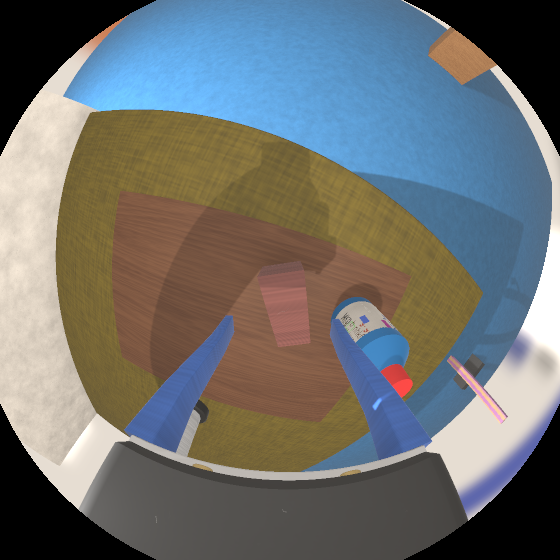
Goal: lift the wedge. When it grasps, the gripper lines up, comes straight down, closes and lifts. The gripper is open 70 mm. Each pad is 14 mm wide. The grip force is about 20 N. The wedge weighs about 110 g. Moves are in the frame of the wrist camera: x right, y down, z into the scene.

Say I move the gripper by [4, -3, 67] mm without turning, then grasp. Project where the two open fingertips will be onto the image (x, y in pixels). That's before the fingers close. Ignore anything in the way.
[251, 307] and [317, 309]

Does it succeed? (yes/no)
no
